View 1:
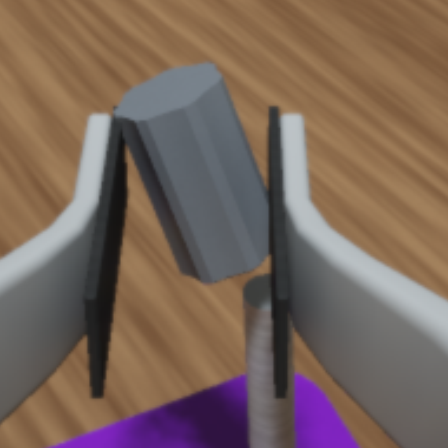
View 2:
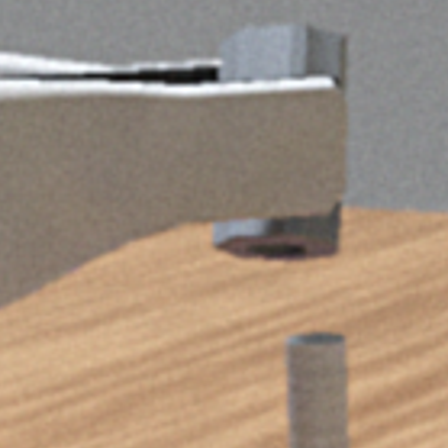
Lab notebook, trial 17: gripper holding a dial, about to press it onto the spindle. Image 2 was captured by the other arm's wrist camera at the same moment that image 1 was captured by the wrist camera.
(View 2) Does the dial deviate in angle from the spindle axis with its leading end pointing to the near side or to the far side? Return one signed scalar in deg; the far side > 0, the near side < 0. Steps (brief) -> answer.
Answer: If it were straight, the dial would be seen about 80° from end-on
It's seen about 101° from end-on
Its top leans 101 - 80 = 21° to the far side, so its leading end points to the near side
Answer: -21
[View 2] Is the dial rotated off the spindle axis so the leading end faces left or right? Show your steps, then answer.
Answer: Leading end at (277, 249)
20 mm back along its center line: (284, 73)
If it were straight, that would be at (271, 66)
The difference has a component of 11.9 px right
At about 9.23 px/mm, that's 11.9 / 9.23 = 1.3 mm
Its top leans asin(1.3 / 20) = 4° that way, so its leading end points left
Answer: left
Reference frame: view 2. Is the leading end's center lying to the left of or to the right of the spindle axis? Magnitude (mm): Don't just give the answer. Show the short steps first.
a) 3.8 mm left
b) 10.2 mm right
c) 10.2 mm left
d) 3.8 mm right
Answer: Leading end at (277, 249), spindle at (315, 338)
Gap along the axis ≈ 9.5 mm
Pushed straight on, it lands at (280, 334)
Its miss has a component of 35.2 px left
Scale that way ≈ 9.16 px/mm
Offset = 35.2 / 9.16 = 3.8 mm
Answer: a
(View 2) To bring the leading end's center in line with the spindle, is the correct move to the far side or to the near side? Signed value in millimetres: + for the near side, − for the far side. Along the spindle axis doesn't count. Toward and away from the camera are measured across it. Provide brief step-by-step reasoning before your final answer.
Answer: View 2: leading end at (277, 249), spindle at (315, 338)
View 1: leading end at (232, 250), spindle at (267, 291)
Let g be the gap along the axis, d the offset away from view 2's camera, and s the offset to the right in view 2
s ≈ -3.8 mm
In view 2 it looks 9.9 mm out along the axis: 0.98 g + 0.21 d = 9.9
In view 1 it looks -4.4 mm across the axis (right is positive): -0.93 d + 0.38 s = -4.4
Solving: g = 9.4 mm, d = 3.2 mm
Answer: +3.2
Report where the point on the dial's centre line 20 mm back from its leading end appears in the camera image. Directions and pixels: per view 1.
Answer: (177, 114)
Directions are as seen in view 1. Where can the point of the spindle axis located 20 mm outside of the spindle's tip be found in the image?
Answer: (264, 171)
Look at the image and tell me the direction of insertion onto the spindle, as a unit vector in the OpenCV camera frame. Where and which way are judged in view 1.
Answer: [0.04, 0.89, 0.46]
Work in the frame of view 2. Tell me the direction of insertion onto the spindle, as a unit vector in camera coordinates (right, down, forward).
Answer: [0.07, 0.97, 0.24]
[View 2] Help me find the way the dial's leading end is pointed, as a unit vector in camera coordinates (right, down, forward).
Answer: [-0.05, 0.99, -0.11]
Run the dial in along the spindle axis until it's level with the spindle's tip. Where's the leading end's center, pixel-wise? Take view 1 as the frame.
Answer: (235, 305)
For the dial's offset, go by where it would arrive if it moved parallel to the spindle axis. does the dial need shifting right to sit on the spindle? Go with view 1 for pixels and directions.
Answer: yes
